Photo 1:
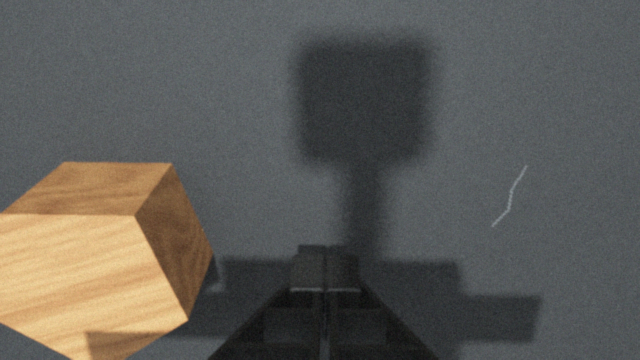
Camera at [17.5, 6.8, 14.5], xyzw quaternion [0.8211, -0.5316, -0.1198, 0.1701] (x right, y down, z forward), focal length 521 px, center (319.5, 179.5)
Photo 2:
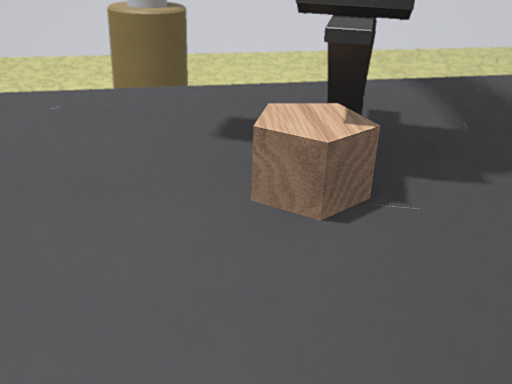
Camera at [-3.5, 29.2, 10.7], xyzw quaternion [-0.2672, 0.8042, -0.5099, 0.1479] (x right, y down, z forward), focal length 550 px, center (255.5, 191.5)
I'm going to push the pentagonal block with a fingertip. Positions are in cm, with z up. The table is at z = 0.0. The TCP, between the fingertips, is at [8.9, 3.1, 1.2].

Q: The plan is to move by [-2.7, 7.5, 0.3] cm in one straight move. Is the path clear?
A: No

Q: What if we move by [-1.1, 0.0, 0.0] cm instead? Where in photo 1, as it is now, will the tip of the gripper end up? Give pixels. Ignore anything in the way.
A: [311, 305]

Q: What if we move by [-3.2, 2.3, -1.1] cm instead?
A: [226, 309]

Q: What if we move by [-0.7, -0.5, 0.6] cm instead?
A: [330, 314]
